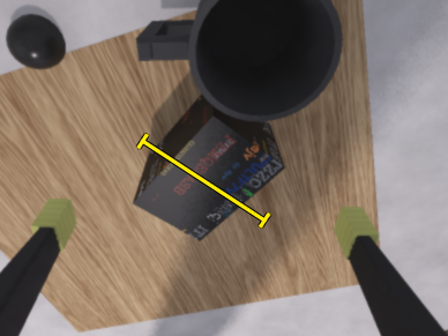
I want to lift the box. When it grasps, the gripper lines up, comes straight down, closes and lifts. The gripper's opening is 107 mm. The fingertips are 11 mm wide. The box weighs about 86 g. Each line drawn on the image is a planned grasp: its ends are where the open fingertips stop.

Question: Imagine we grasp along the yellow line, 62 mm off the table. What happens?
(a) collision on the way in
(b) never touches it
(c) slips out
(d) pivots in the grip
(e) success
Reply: b
